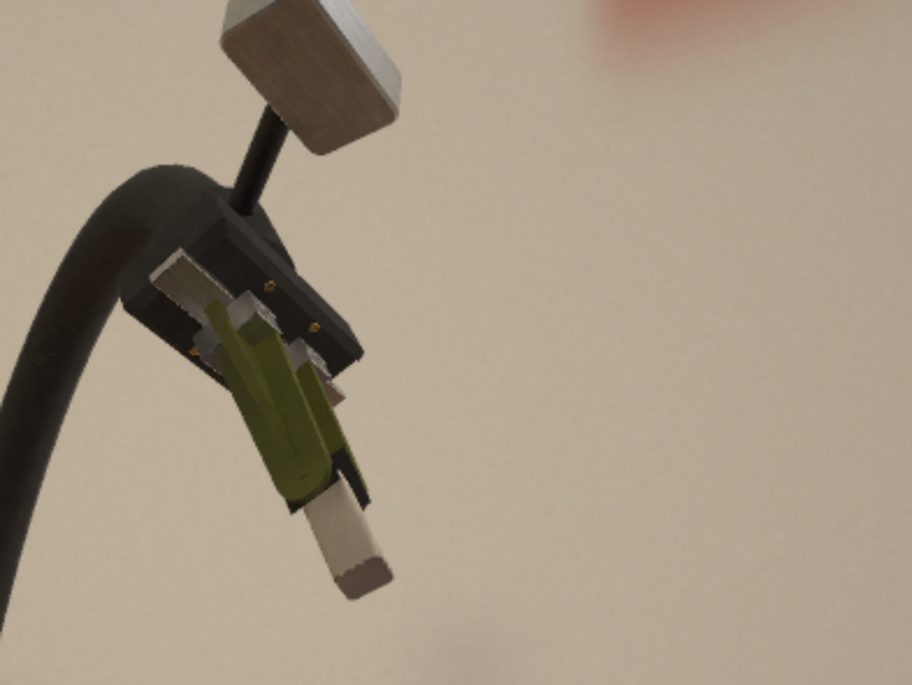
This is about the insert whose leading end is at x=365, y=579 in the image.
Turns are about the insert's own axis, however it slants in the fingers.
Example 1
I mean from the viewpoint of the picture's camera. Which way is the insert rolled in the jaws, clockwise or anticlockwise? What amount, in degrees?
Clockwise, 13°
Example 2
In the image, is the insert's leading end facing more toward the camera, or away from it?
Toward
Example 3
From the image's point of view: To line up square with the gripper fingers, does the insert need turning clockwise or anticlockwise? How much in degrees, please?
Anticlockwise, 13°
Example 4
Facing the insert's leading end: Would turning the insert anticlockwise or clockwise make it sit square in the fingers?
Anticlockwise
